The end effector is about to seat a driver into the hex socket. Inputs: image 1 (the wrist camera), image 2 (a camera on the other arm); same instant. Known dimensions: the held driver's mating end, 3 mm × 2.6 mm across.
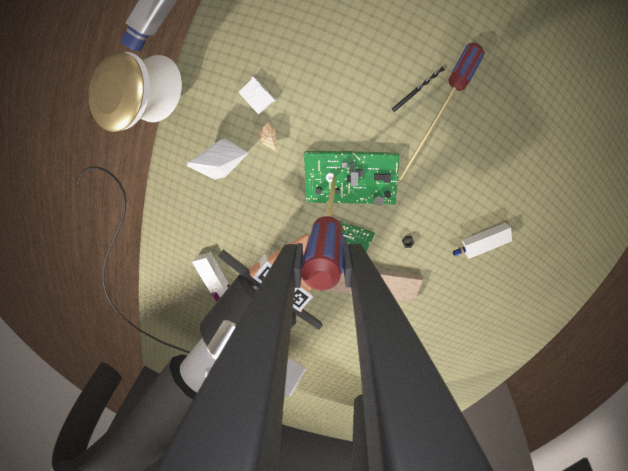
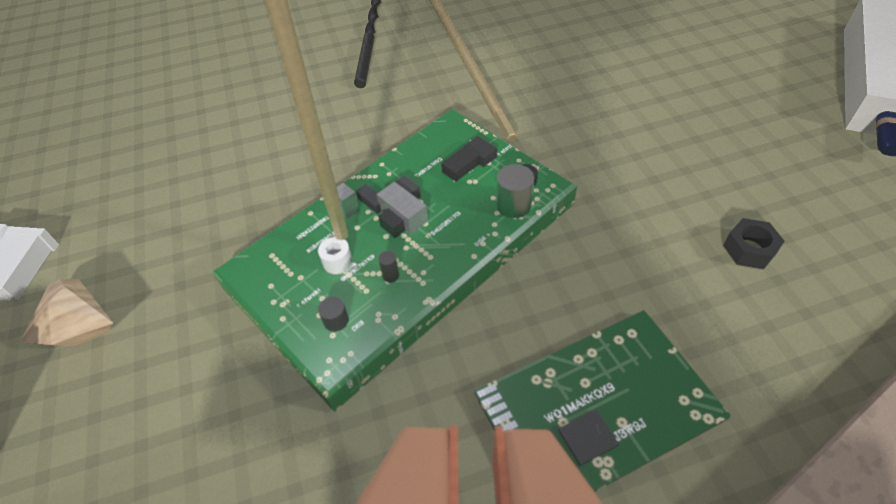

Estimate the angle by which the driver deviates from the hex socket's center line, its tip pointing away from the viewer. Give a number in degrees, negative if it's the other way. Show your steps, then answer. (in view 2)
If it were straight, the driver would be seen about 41° from end-on
It's seen about 40° from end-on
Its back end leans 41 - 40 = 1° toward the viewer, so its tip points away from the viewer
Answer: 1
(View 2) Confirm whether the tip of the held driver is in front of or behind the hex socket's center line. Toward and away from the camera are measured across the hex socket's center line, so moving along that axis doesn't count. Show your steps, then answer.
View 2: tip at (341, 235), hex socket at (333, 248)
View 1: tip at (334, 176), hex socket at (330, 177)
Let g be the gap along the axis, d the offset away from view 2's camera, and s the offset to the right in view 2
s ≈ 2.5 mm
In view 2 it looks 2.1 mm out along the axis: 0.64 g + 0.77 d - 0.01 s = 2.1
In view 1 it looks -1.9 mm out along the axis: 0.28 g - 0.94 d + 0.21 s = -1.9
Solving: g = 0.2 mm, d = 2.6 mm
Answer: behind
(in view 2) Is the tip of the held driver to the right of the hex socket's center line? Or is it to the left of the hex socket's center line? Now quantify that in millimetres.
right, 2.5 mm
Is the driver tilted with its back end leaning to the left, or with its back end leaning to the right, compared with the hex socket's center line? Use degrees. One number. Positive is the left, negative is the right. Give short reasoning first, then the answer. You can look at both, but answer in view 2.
Tip at (341, 235)
50 mm back along its center line: (280, 17)
If it were straight, that would be at (275, 15)
The difference has a component of 4.4 px to the right
At about 7.13 px/mm, that's 4.4 / 7.13 = 0.6 mm
Its back end leans asin(0.6 / 50) = 1° that way, so its tip points to the left
Answer: -1
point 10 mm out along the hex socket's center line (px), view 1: (329, 181)
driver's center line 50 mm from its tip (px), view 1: (331, 200)
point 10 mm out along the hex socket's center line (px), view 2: (322, 217)
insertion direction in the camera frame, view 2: [0.05, 0.61, 0.79]
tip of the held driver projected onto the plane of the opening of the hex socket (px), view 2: (342, 236)
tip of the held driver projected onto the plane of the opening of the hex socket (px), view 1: (334, 176)
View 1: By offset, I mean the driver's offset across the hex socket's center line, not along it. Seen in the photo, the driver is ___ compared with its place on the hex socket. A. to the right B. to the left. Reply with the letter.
A
